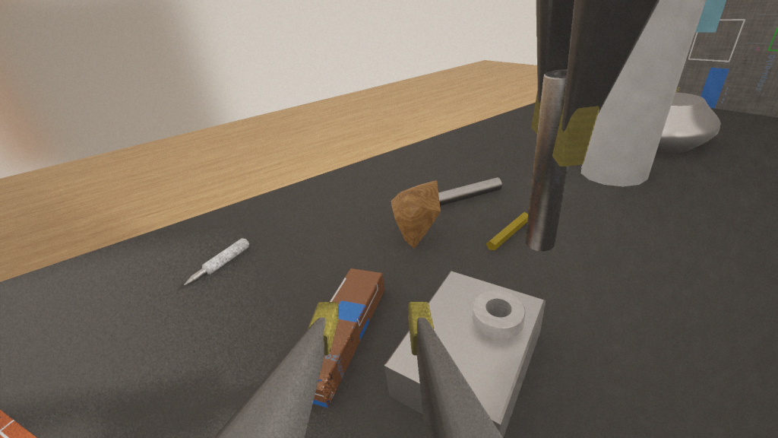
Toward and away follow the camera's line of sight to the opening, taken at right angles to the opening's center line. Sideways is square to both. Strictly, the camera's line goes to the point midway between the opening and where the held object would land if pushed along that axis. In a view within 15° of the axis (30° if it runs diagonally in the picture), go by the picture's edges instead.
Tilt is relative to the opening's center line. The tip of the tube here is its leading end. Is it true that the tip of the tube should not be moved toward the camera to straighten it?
No
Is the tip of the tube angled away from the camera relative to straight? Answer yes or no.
yes
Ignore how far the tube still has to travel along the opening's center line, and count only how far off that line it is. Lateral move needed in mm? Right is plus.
-15.3 mm
